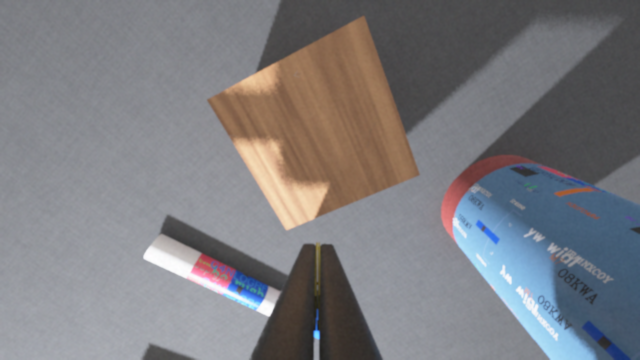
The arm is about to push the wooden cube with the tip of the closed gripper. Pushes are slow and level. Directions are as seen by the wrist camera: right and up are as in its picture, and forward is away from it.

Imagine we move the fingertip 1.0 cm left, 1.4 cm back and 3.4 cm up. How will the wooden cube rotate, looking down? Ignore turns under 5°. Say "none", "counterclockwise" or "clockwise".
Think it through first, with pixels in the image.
The push goes from (317, 258) to (293, 182).
In the image, it goes mostly up.
The center of mass is at (319, 125). Projected to the push's height, it's at (319, 132).
The push's line passes left of the center of mass.
Pushing up, left of the center of mass, turns it clockwise.
Answer: clockwise

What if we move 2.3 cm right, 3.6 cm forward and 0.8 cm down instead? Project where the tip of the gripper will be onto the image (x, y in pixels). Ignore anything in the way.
(356, 253)

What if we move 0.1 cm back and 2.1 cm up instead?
(317, 212)

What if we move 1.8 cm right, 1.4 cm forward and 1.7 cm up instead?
(352, 216)

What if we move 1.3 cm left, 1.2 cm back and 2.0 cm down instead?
(284, 315)

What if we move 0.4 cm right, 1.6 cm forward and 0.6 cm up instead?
(326, 237)

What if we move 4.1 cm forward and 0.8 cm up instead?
(318, 224)
